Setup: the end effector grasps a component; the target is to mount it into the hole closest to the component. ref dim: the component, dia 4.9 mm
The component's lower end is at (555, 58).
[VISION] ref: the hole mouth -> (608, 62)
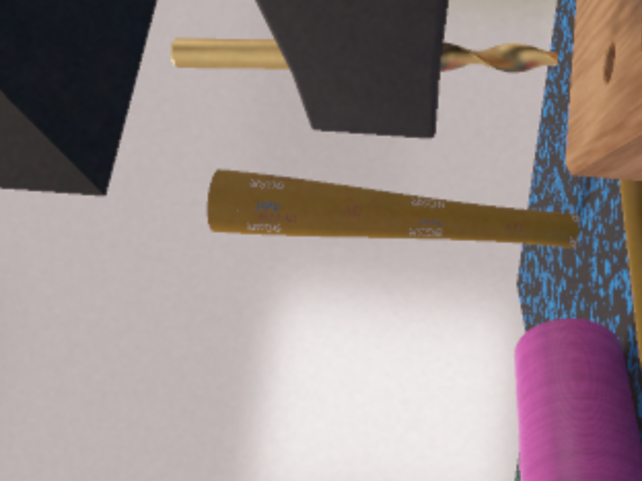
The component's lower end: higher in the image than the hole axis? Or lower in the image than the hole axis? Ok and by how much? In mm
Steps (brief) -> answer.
Leading end at (555, 58), hole at (608, 62)
Gap along the axis ≈ 8.1 mm
Pushed straight in, it lands at (604, 62)
Its miss has a component of 0.8 px down in the image
Scale that way ≈ 6.34 px/mm
Offset = 0.8 / 6.34 = 0.1 mm
Answer: 0.1 mm lower
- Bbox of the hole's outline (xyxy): [603, 41, 614, 83]
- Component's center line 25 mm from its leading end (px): (402, 56)
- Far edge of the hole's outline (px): (604, 61)
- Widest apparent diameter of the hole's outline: 42 px
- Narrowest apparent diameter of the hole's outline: 10 px
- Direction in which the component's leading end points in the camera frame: [1.00, 0.02, 0.00]
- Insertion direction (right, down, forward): [1.00, 0.08, -0.01]
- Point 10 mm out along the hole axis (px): (546, 57)
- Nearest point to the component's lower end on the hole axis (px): (558, 58)
